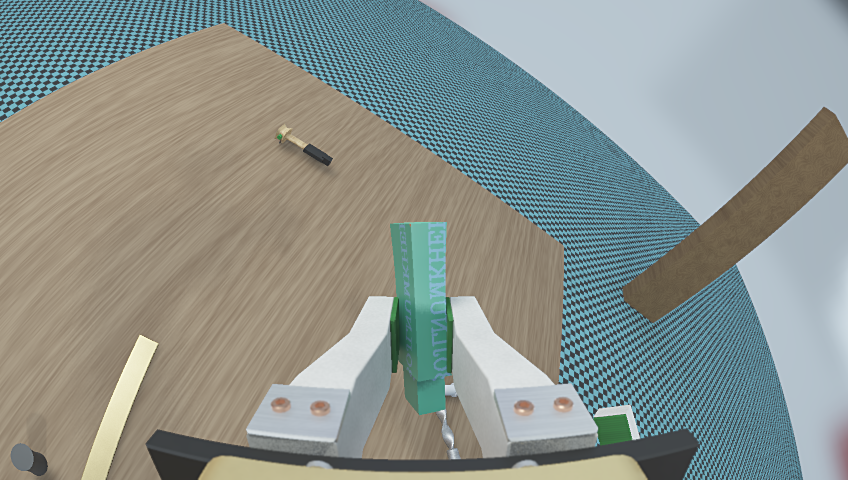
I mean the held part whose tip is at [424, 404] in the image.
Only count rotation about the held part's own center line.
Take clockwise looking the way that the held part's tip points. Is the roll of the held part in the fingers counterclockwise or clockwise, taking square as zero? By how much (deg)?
20° counterclockwise

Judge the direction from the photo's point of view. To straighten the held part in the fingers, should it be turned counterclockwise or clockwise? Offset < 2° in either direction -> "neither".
clockwise

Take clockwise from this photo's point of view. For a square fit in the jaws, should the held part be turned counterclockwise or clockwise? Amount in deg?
20° clockwise
